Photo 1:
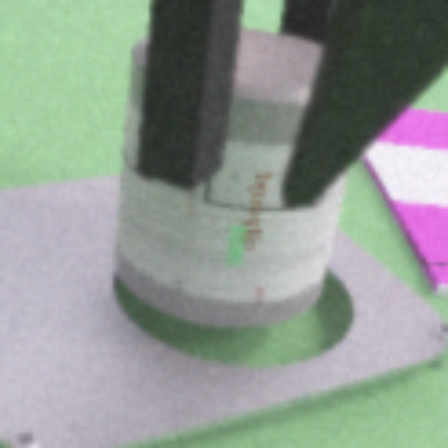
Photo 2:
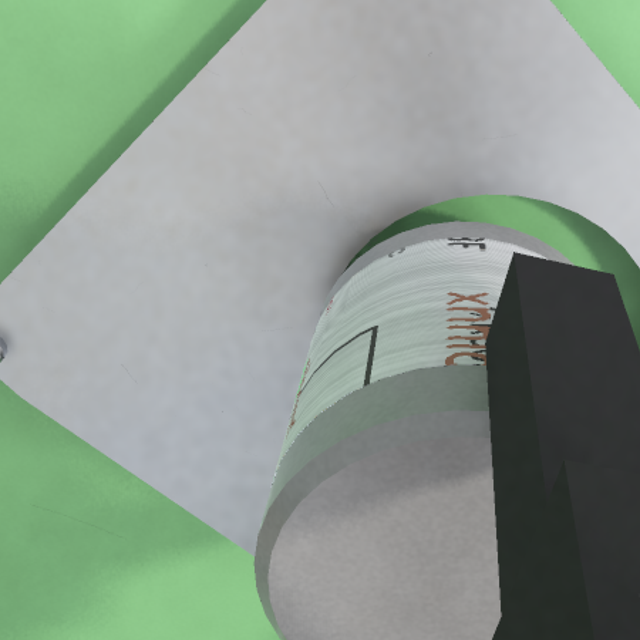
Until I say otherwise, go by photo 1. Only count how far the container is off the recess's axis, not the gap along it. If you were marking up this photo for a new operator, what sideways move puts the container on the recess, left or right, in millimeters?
Right, 4.8 mm

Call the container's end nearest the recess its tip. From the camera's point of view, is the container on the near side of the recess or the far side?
The far side.
